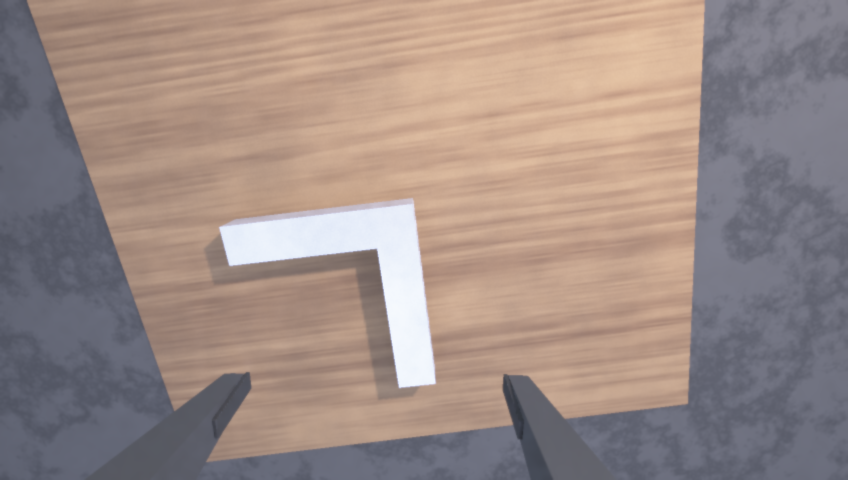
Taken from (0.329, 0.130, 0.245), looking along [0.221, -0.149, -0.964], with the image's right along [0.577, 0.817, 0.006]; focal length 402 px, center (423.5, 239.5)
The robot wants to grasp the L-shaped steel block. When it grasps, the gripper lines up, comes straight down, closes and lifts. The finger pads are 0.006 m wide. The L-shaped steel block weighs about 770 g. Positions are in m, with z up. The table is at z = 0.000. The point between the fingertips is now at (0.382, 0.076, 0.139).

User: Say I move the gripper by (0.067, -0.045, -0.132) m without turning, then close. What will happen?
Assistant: It swings in the fingers, since they grip too far from its center of mass.

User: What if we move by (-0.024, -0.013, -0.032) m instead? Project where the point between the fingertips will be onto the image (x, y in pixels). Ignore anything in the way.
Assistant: (318, 301)

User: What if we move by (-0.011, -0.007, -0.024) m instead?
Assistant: (350, 329)

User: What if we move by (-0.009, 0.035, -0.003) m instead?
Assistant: (456, 292)

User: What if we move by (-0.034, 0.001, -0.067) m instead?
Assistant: (347, 234)
